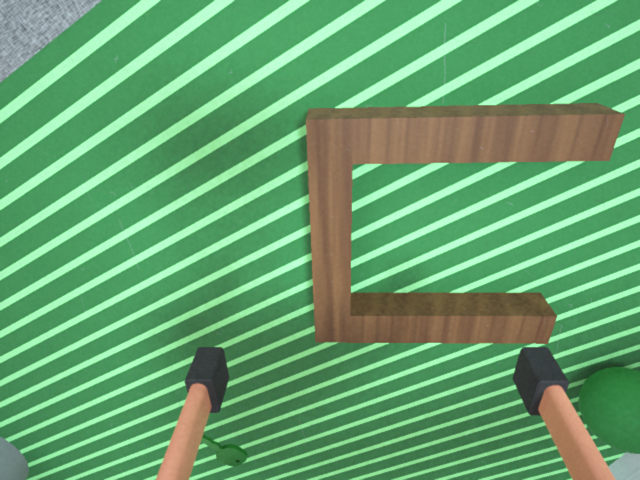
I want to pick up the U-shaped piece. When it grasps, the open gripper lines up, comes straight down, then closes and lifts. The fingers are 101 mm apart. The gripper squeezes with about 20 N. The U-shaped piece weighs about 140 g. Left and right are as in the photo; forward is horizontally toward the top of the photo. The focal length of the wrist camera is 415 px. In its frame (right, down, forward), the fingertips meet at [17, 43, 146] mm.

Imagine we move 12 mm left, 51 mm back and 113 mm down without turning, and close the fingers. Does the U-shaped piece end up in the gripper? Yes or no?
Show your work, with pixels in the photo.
Open fingertips: [257, 288] and [412, 287]
Their height above the table: 15 mm
Way in: clear.
The fingers overlap it by 10 mm from their tips.
Width at the pads: 23 mm
Once gripped, the pads press on it head-on.
Weight: about 140 g
Center of mass: [412, 237], 60 mm horizontally from the middle of where it's gripped
The pads can hold that.
Answer: Yes
